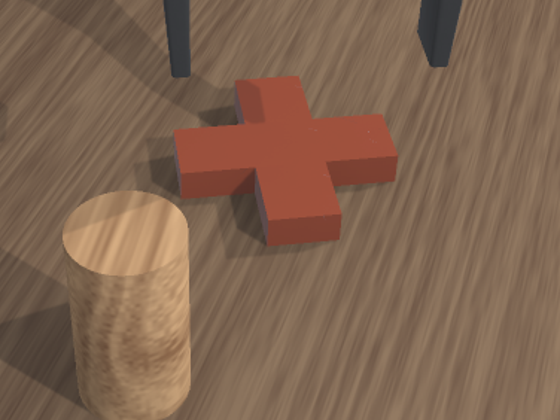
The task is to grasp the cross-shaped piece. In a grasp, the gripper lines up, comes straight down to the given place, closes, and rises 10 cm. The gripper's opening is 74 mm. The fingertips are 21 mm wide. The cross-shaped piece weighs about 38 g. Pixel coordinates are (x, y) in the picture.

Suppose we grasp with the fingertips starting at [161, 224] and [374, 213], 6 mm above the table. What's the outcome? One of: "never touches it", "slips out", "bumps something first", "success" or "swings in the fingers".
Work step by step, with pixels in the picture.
Way in: clear.
The fingers overlap it by 6 mm from their tips.
Width at the pads: 26 mm
Once gripped, the pads press on it head-on.
Weight: about 38 g
Center of mass: [283, 155], 34 mm horizontally from the middle of where it's gripped
The pads can hold that.
Answer: success
